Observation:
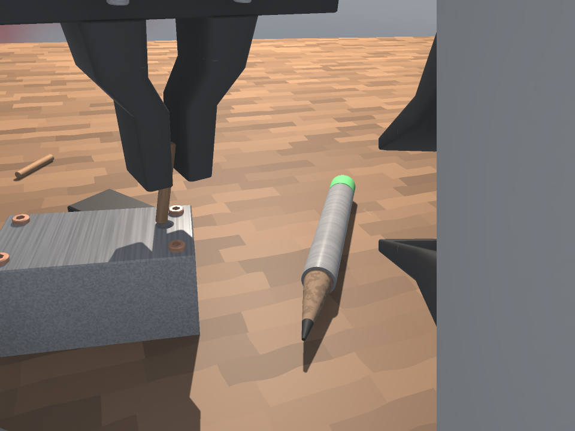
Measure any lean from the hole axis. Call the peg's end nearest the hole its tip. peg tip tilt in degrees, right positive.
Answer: -10
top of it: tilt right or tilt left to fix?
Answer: left
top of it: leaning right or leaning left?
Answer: right
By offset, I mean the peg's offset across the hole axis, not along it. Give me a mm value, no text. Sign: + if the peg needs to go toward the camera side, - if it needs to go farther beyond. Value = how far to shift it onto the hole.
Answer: 1.1
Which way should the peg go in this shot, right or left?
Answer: It should go right.
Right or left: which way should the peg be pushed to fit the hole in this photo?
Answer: It should be pushed to the right.
